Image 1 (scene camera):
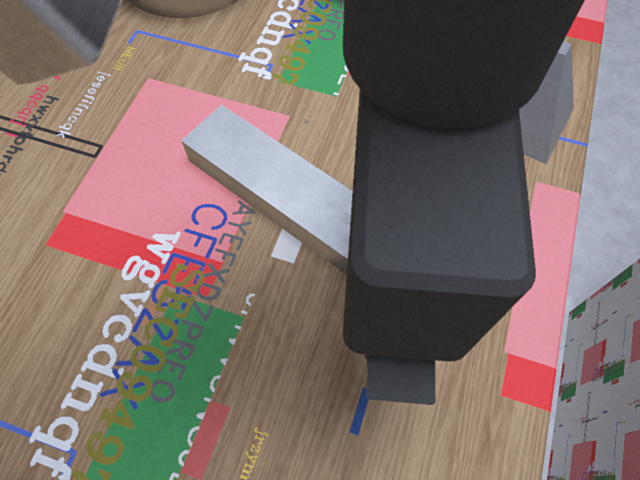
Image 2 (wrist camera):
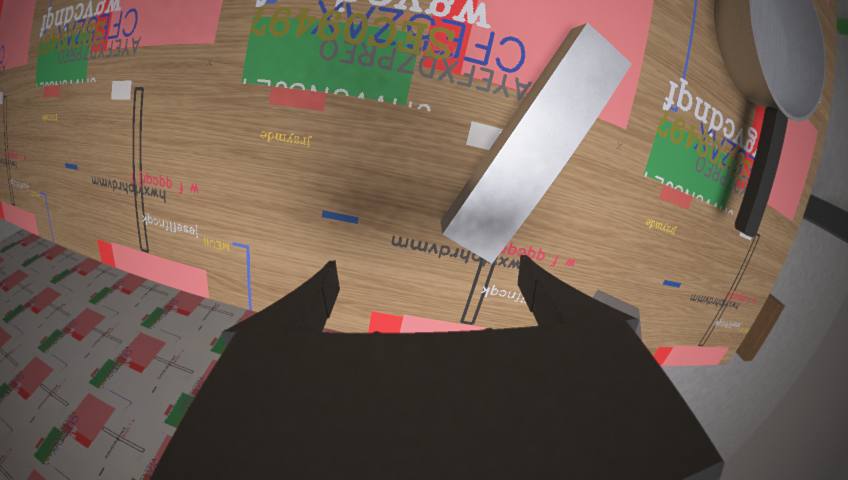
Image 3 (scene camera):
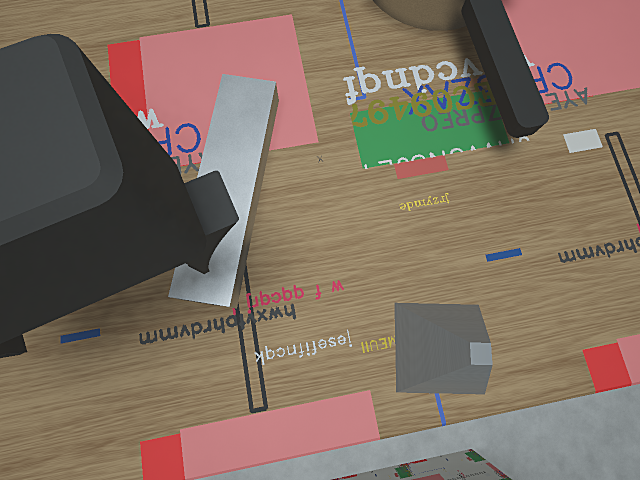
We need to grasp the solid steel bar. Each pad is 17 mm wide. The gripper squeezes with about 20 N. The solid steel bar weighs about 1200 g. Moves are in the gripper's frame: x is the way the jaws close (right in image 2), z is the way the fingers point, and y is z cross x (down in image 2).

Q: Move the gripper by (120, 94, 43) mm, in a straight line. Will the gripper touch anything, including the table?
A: Yes

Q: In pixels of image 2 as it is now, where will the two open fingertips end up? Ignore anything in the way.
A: (526, 348) and (626, 336)

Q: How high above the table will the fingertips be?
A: 32 mm

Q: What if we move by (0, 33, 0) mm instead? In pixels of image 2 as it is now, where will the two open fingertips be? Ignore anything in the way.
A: (346, 326) and (512, 321)

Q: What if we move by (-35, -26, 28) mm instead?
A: (284, 210) and (445, 204)

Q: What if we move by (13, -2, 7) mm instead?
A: (365, 264) and (539, 259)

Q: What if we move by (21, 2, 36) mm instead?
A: (385, 247) and (536, 243)

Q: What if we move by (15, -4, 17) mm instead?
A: (369, 252) and (537, 247)

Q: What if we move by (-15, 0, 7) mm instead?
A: (313, 268) and (487, 264)

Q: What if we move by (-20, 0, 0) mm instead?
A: (301, 275) and (480, 271)

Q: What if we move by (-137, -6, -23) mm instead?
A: (120, 282) and (238, 287)
